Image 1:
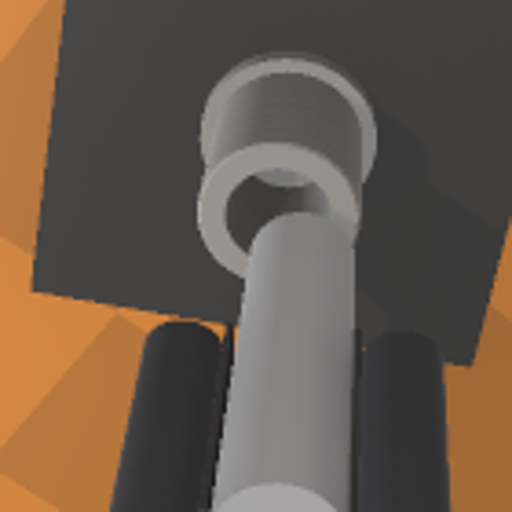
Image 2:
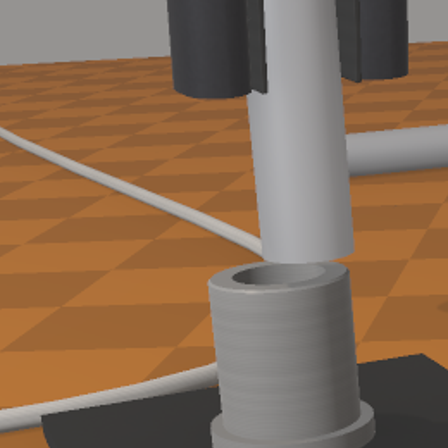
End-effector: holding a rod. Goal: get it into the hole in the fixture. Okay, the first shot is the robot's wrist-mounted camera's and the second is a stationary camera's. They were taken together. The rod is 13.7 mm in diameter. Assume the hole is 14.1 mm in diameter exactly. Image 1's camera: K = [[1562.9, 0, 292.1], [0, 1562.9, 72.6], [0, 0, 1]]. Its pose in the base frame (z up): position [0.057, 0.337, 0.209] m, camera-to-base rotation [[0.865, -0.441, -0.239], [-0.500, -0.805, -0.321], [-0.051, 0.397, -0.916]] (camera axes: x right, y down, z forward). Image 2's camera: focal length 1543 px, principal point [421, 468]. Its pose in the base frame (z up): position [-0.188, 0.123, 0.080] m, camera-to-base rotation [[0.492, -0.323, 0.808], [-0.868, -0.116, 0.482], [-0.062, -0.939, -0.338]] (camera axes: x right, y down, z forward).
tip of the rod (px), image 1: [302, 258]
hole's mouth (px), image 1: [278, 217]
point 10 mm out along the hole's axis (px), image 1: [274, 256]
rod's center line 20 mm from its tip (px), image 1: [295, 345]
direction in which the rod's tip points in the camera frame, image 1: [0.05, -0.40, 0.92]
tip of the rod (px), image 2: [308, 253]
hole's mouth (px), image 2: [278, 273]
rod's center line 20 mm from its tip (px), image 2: [296, 116]
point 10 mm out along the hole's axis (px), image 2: [272, 207]
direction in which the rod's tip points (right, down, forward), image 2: [0.06, 0.94, 0.34]
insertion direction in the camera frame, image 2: [0.06, 0.94, 0.34]
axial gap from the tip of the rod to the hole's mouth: 3 mm
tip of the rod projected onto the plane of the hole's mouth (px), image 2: [310, 274]
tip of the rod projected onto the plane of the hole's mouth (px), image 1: [303, 246]
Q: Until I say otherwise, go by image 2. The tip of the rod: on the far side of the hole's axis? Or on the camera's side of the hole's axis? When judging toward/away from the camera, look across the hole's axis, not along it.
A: camera's side
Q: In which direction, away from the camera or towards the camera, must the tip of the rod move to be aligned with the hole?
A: away
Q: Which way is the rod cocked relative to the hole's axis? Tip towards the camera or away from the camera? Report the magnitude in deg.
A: 0°
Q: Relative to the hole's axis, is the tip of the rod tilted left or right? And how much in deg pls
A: 0°
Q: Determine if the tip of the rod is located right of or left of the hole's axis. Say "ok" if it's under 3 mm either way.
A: right
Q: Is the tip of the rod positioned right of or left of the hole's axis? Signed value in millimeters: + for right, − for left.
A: 5
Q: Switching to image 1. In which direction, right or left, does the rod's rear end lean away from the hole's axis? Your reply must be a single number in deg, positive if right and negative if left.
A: 0
